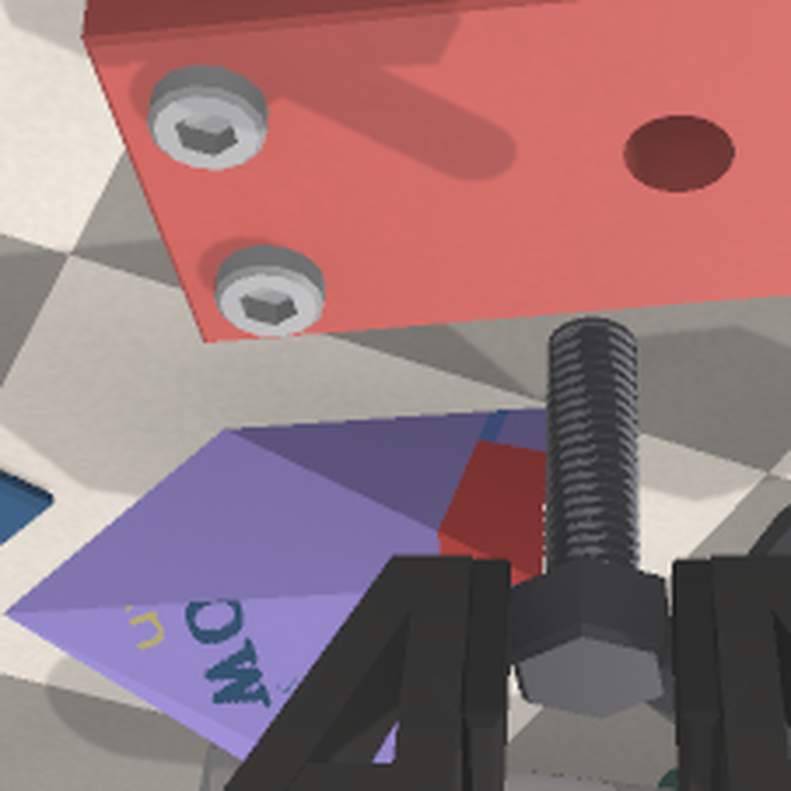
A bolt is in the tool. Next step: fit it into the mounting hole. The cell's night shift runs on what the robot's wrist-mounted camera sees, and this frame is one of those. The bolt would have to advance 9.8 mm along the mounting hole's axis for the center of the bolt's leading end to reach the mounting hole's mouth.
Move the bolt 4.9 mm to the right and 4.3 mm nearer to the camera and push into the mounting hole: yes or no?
Yes. It's already straight, so go ahead.
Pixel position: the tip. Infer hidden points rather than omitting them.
[592, 343]
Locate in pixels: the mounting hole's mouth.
[678, 154]
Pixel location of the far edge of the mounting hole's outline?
[678, 192]
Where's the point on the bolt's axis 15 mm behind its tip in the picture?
[592, 572]
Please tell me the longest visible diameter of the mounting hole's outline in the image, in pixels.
111
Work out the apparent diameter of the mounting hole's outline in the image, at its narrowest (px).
77
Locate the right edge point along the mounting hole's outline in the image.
[734, 153]
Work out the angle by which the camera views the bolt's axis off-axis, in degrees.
51
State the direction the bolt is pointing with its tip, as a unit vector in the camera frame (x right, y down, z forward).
[0.00, -0.84, 0.54]
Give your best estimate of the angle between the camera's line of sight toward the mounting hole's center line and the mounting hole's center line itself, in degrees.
47
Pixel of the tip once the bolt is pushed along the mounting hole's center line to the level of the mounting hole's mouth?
[592, 208]
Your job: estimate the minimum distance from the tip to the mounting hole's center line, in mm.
6.5
